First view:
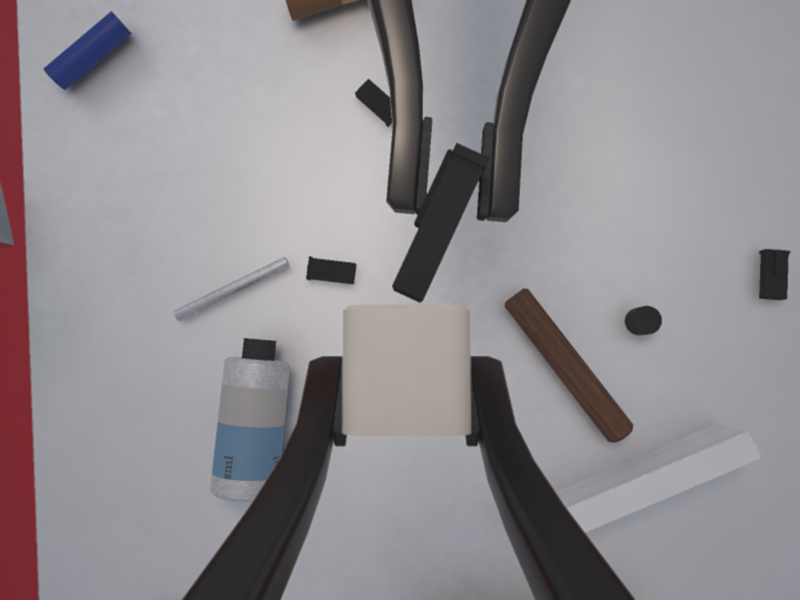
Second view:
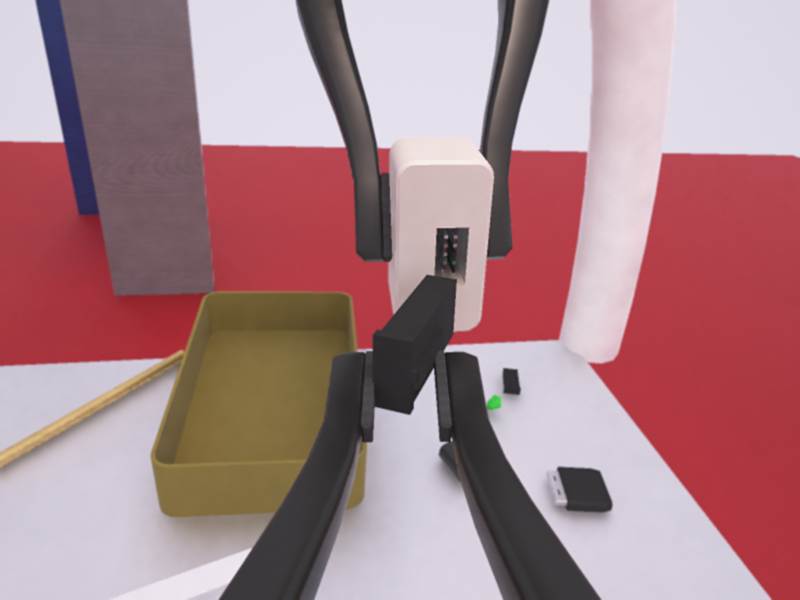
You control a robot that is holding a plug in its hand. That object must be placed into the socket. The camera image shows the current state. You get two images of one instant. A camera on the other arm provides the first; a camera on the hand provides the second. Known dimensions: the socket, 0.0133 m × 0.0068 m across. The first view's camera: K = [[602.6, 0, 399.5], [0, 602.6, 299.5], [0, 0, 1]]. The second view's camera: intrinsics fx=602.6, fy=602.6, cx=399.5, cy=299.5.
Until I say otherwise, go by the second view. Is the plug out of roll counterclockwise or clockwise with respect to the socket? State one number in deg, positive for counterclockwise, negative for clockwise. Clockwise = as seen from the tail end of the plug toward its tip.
0

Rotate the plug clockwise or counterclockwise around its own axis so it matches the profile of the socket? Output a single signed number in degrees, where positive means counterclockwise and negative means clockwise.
0

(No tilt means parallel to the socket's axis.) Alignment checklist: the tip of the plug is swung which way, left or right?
right

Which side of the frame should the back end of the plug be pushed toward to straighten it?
Right

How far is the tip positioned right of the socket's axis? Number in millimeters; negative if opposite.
-5.3

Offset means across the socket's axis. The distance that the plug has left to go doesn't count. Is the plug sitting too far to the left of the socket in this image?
Yes

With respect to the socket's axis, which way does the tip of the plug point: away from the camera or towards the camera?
Away

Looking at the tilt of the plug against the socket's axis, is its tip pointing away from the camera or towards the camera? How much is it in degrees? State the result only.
Away, 11 degrees

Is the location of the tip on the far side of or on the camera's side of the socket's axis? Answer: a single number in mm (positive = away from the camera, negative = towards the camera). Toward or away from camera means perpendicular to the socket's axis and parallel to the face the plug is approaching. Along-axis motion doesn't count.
+7.9

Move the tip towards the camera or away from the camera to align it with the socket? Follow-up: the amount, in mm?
Towards, 7.9 mm

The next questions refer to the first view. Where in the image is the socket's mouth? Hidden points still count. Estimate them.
[394, 312]

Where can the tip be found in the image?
[406, 295]

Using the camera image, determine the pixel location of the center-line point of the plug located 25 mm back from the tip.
[459, 181]

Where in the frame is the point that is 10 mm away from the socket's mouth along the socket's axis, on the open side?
[394, 257]

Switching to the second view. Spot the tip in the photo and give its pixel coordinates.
[440, 304]

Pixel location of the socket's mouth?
[451, 257]

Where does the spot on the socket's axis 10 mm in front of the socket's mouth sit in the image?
[459, 278]

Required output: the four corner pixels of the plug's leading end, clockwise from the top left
[427, 273], [457, 278], [453, 334], [424, 328]

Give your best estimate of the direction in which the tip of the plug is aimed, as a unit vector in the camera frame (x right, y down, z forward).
[0.34, -0.40, 0.85]

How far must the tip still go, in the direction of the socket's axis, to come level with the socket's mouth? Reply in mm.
3.7 mm

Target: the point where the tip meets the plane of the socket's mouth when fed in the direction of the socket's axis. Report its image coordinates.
[438, 296]

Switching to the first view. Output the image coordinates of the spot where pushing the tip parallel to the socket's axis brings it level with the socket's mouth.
[406, 314]
